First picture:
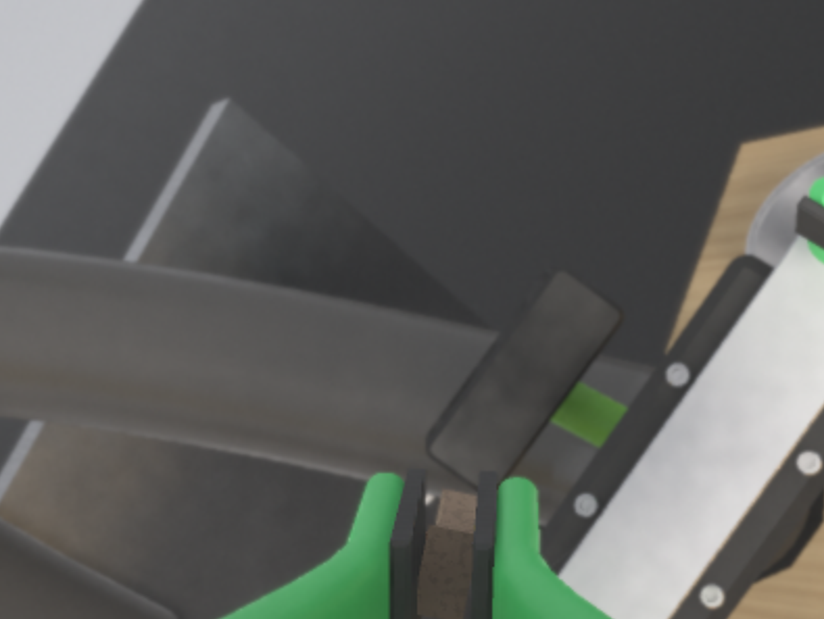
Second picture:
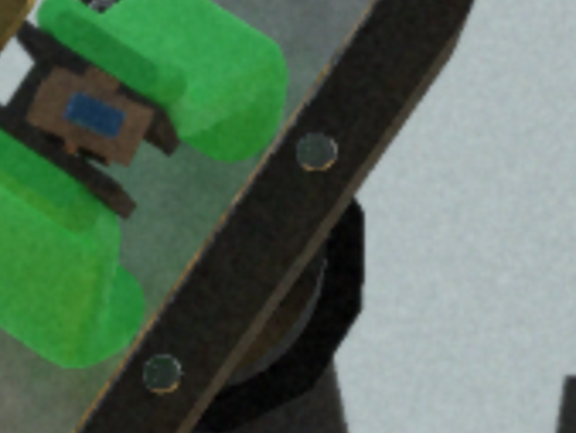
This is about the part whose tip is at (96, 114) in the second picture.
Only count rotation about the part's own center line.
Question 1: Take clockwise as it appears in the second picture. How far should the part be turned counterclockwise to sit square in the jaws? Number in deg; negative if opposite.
-10
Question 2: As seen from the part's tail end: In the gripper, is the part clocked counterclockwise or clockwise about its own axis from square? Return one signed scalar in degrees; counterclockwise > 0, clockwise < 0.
-10
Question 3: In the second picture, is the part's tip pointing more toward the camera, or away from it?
Toward
